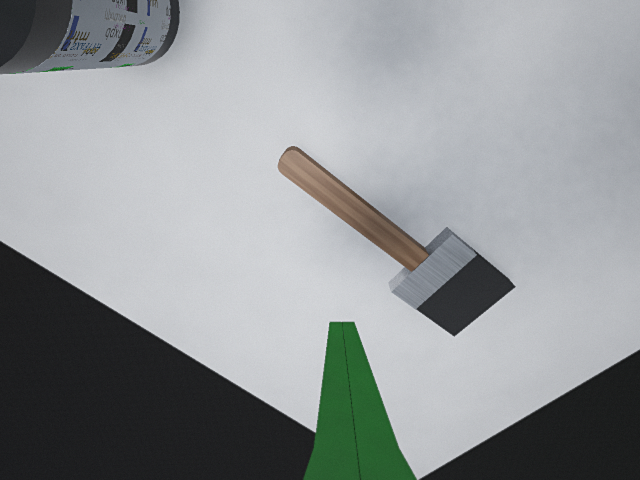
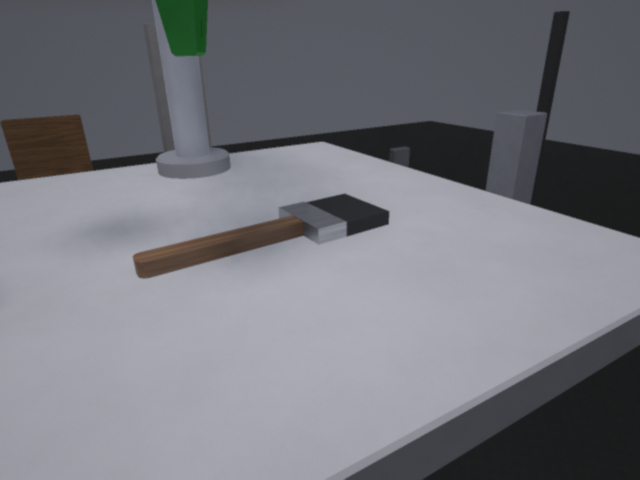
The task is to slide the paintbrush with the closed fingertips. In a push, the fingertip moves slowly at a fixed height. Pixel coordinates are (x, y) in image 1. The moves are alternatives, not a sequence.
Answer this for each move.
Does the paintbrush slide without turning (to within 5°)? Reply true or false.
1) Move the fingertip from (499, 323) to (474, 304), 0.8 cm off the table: true
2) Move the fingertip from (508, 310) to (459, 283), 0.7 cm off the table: true
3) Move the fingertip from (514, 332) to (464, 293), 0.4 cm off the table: true
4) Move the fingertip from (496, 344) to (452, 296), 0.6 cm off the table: true
